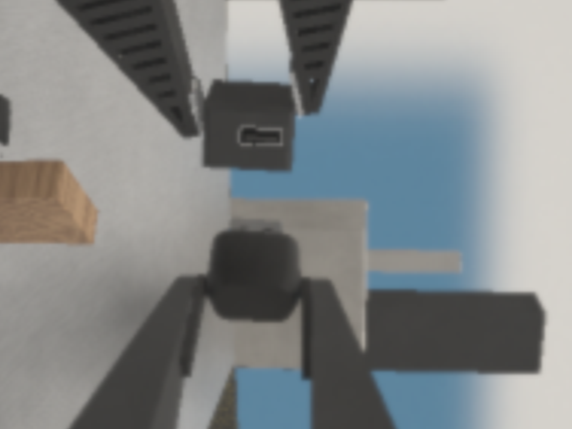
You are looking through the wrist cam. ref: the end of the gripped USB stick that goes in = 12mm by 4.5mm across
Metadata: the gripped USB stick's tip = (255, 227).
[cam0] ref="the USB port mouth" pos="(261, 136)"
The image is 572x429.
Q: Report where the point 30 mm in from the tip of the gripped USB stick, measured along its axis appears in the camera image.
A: (253, 289)

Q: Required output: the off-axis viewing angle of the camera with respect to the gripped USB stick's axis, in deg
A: 23.7°

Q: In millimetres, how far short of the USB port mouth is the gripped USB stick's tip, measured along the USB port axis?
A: Unclear from this far: probably 50 to 77 mm. A closer look would settle it.

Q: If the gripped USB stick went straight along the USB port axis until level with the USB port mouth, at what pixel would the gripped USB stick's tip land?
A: (266, 133)

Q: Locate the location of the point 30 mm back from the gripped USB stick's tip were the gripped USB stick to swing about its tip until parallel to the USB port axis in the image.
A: (248, 290)

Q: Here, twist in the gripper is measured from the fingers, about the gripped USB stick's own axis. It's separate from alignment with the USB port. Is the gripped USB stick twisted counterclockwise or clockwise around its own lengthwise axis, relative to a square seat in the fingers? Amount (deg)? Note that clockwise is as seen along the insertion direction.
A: Clockwise, 3.8°

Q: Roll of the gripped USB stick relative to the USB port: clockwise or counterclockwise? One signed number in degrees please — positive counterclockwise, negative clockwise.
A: -1.3

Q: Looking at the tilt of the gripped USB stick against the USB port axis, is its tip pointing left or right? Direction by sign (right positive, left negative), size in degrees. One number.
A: -1.8

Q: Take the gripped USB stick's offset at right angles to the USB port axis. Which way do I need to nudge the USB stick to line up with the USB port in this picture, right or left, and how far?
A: Left, 1.5 mm

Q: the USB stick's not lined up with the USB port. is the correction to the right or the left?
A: to the left

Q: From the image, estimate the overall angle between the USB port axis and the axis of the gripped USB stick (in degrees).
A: 1.9°
